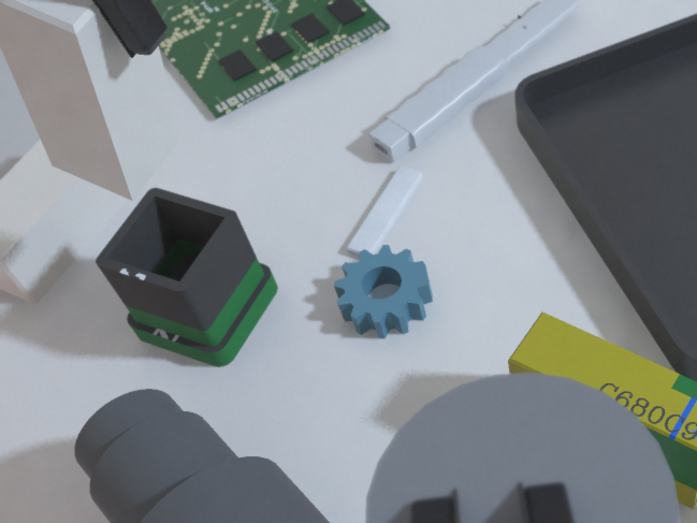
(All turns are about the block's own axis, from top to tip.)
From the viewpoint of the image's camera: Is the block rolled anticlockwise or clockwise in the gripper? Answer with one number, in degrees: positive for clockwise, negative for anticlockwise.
0
